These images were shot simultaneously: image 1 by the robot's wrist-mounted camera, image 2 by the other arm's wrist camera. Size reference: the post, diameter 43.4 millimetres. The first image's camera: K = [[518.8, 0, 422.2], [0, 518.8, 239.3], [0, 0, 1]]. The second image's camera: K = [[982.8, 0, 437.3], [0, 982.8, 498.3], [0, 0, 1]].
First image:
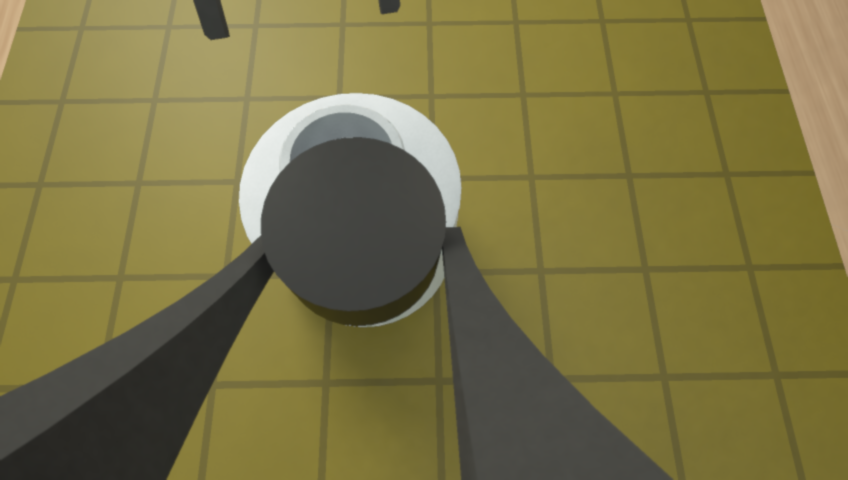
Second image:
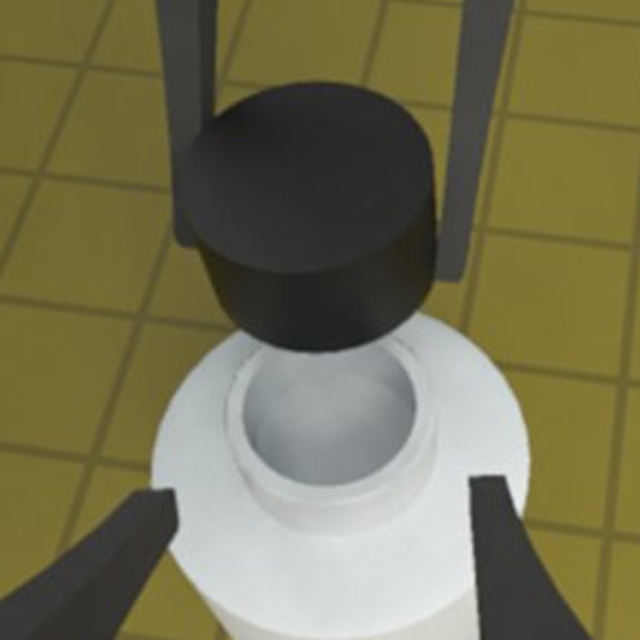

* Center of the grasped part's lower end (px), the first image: (361, 247)
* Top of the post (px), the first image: (341, 156)
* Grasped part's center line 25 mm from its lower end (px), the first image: (354, 219)
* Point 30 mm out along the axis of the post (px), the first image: (326, 104)
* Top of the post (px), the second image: (329, 407)
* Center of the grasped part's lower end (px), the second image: (325, 259)
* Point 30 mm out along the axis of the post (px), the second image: (310, 323)
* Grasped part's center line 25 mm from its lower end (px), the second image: (306, 173)
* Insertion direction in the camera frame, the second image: [0.01, 0.41, 0.91]
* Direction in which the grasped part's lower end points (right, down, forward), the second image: [0.04, 0.45, 0.89]
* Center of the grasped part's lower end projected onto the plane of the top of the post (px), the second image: (326, 267)
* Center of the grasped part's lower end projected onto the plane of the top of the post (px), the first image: (362, 250)

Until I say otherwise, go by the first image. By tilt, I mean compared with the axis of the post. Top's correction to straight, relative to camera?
3° away from the camera.

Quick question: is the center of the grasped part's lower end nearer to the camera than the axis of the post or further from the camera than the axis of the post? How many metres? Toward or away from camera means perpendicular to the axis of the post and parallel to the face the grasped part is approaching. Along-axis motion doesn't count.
Nearer, 0.0347 m

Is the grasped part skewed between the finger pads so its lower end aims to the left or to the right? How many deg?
Left, 4°
